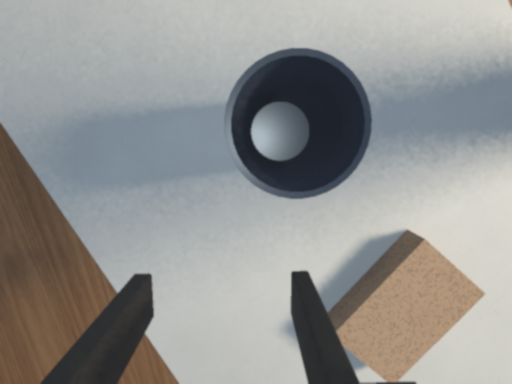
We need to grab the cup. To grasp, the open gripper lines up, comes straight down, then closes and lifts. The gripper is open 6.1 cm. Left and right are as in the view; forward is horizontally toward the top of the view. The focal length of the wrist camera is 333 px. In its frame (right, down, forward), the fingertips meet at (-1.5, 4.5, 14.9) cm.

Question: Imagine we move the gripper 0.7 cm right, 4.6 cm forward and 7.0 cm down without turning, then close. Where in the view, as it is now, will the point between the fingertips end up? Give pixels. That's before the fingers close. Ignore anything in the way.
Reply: (240, 175)

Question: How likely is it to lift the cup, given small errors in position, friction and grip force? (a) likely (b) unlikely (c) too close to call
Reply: b

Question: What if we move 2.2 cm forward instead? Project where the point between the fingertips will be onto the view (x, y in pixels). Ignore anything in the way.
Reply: (221, 245)

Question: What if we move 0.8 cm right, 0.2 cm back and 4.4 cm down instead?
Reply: (242, 262)
